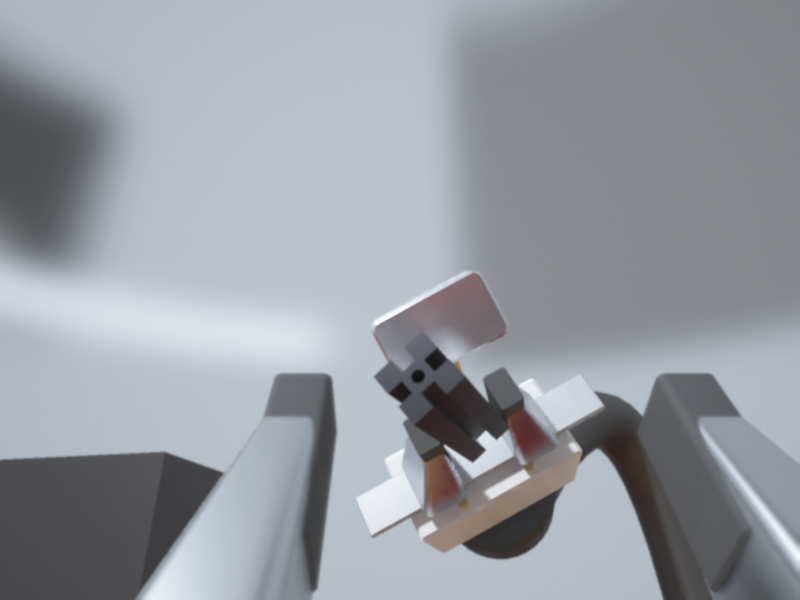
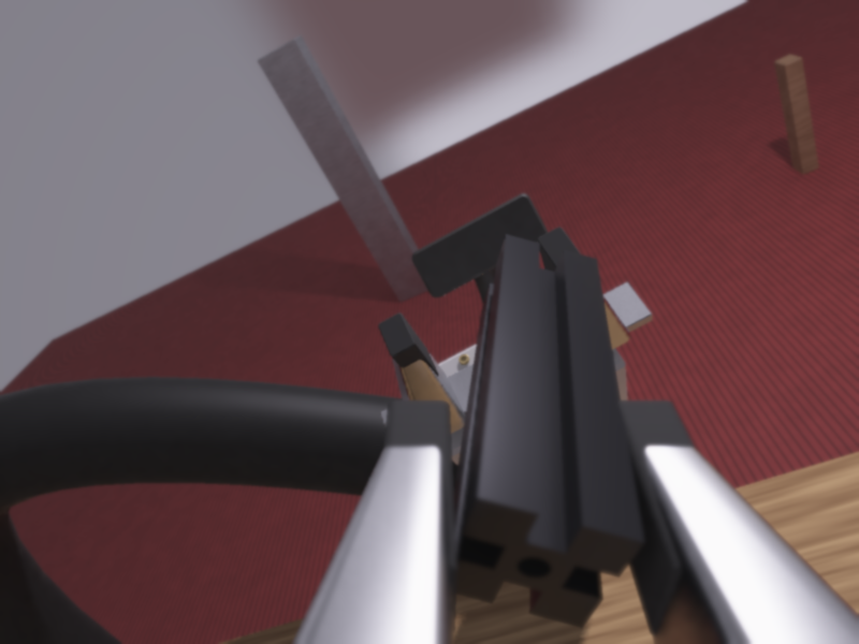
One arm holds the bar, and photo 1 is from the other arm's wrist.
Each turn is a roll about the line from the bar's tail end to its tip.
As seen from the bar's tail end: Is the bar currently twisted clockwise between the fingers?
yes
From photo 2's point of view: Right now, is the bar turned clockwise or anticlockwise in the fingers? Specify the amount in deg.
clockwise, 12.4 degrees
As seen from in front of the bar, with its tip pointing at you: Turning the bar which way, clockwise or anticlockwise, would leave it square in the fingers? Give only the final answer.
clockwise
